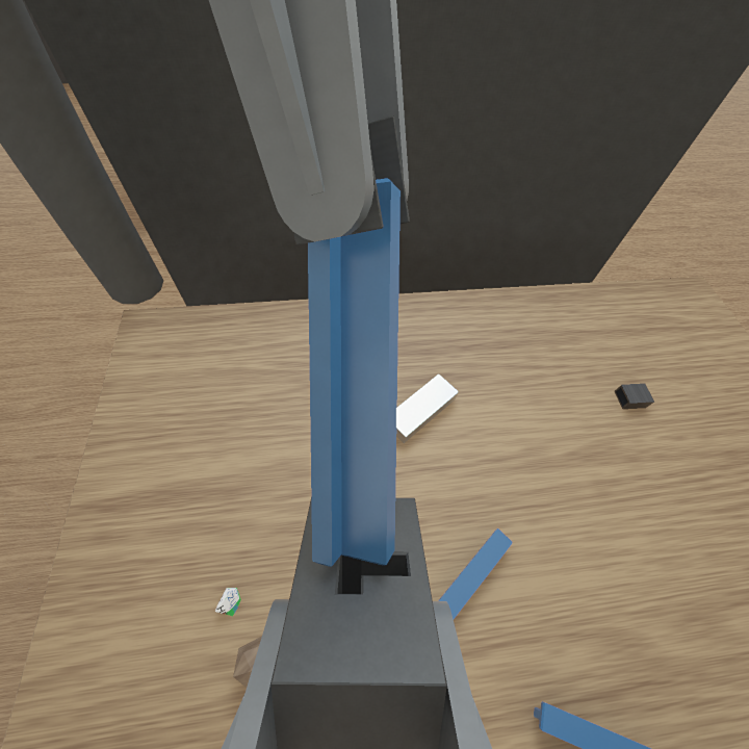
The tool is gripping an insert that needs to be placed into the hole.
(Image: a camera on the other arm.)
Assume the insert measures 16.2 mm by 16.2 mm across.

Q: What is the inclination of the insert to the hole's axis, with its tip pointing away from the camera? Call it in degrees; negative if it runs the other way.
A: -13
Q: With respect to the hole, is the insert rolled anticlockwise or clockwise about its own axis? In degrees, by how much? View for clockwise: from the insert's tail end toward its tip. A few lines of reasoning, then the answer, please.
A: Across its tip, its midline runs from (332, 547) to (386, 560)
Matched to the hole, that would run from (329, 553) to (387, 553)
So it's rolled about 22° clockwise
So: Clockwise, 22°
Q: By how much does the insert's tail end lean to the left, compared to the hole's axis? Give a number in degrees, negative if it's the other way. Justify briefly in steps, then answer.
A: Tip at (358, 553)
50 mm back along its center line: (359, 347)
If it were straight, that would be at (362, 357)
The difference has a component of 4.8 px to the left
At about 4.74 px/mm, that's 4.8 / 4.74 = 1.0 mm
Its tail end leans asin(1.0 / 50) = 1° that way, so its tip points to the right
So: 1
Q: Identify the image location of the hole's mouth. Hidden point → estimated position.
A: (373, 563)
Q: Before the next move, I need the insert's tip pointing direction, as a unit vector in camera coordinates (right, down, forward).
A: [-0.01, 0.99, 0.13]
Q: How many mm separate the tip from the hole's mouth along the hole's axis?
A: 2.7 mm
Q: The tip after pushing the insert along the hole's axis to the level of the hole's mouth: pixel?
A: (358, 562)
